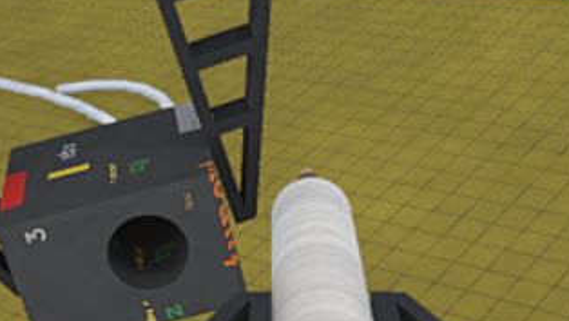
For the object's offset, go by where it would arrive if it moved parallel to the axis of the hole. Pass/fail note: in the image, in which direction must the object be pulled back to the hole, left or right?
Left
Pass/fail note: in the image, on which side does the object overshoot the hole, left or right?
Right
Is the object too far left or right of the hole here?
right
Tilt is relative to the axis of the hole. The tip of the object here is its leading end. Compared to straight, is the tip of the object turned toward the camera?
No
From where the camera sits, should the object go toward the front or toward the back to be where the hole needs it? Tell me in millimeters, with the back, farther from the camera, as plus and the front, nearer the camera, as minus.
+7.7 mm
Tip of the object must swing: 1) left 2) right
1
